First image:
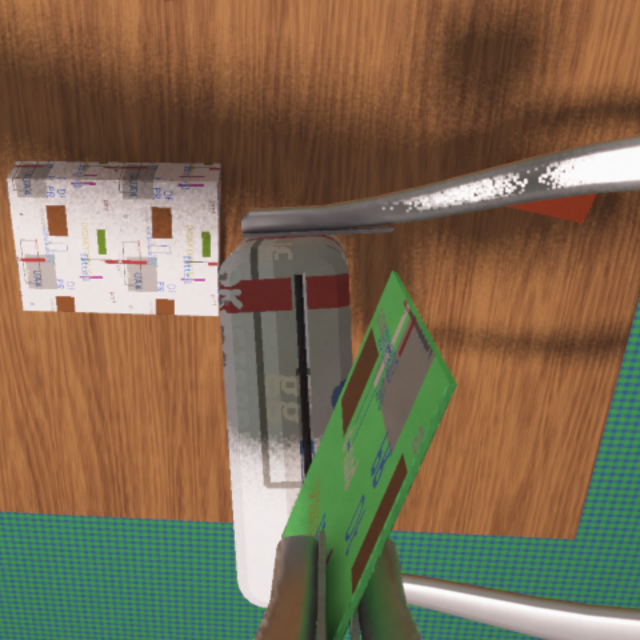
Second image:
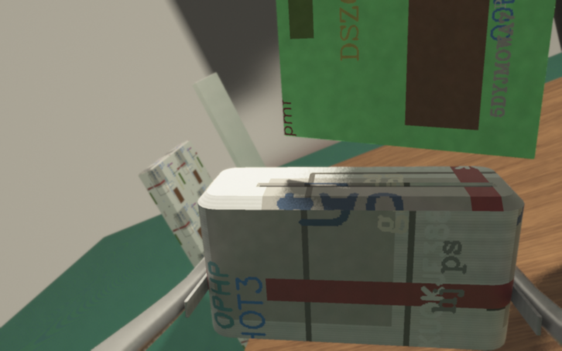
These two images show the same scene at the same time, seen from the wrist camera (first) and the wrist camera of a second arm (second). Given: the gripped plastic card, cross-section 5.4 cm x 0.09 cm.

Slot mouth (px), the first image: (305, 413)
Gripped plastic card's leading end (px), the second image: (391, 145)

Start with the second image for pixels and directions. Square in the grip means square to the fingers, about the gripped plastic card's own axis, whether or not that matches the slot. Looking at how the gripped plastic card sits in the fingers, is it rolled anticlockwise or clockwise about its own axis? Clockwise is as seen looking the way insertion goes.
Clockwise
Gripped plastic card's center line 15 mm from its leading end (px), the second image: (393, 74)
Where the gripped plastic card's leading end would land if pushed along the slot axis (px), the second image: (390, 194)

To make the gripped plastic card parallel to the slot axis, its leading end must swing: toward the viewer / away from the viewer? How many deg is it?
0°
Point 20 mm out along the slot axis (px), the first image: (302, 441)
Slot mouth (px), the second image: (371, 184)
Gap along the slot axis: 11.4 mm
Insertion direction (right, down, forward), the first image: [0.16, -0.19, 0.97]

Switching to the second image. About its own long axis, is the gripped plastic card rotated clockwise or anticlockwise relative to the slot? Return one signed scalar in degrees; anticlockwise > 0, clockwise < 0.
-24

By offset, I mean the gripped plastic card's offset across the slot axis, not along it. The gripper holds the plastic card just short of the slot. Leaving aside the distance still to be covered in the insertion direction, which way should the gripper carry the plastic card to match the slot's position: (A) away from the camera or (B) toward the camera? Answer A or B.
A

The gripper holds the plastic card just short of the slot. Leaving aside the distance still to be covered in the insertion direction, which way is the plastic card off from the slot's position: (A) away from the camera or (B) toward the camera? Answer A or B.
B

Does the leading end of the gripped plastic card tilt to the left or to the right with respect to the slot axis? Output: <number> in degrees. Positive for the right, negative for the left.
1
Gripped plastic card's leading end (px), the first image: (337, 407)
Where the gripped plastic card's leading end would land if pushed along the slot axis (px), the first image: (336, 393)

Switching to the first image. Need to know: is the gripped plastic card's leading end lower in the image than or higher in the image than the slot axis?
Higher
